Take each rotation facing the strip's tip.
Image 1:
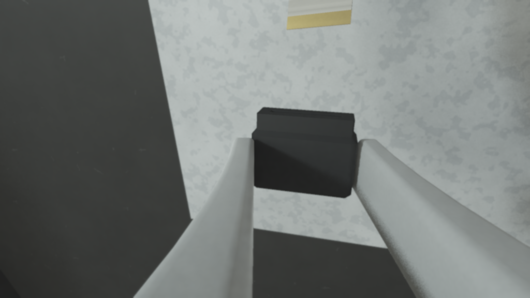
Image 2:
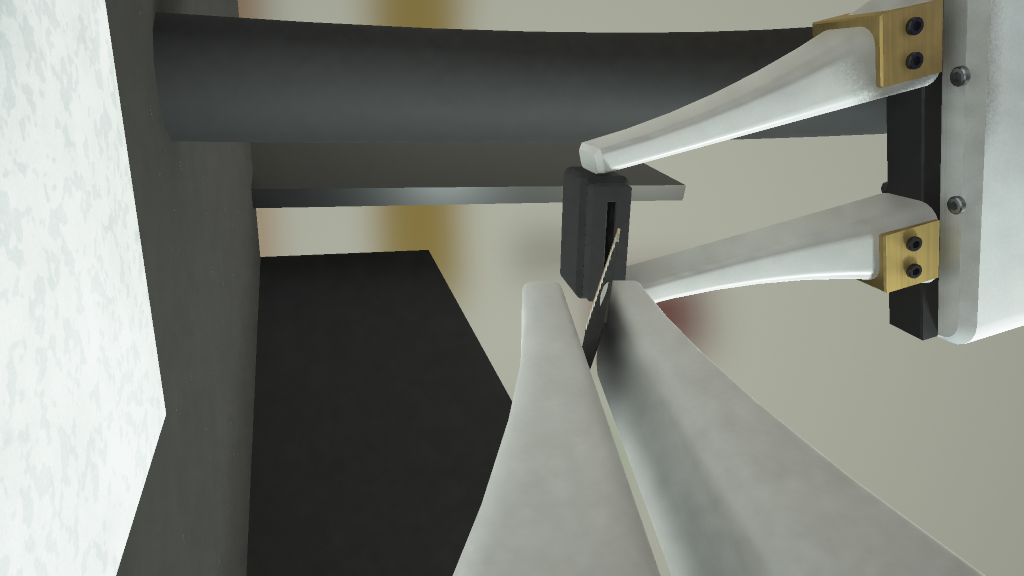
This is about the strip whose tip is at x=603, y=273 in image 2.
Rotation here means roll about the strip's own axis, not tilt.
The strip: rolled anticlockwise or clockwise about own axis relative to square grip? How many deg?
14 degrees anticlockwise

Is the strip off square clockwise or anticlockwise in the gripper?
Anticlockwise
